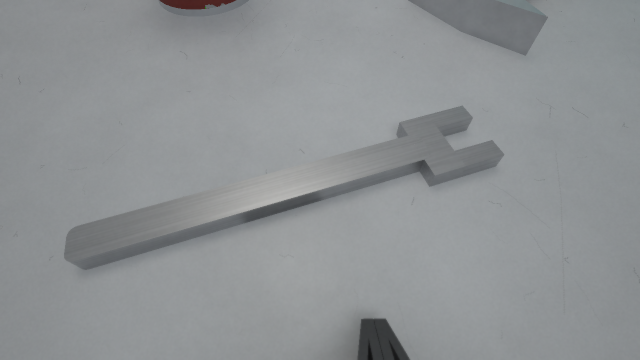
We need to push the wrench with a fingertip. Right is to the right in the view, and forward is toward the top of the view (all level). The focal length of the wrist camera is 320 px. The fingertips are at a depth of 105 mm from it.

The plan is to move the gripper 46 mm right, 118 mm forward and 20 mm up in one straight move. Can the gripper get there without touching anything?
Yes.

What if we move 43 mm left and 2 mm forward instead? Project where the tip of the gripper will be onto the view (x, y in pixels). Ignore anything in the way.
(242, 325)

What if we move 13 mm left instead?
(332, 331)

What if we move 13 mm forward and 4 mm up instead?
(370, 287)

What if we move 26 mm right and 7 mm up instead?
(460, 328)

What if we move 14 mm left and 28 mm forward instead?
(329, 251)
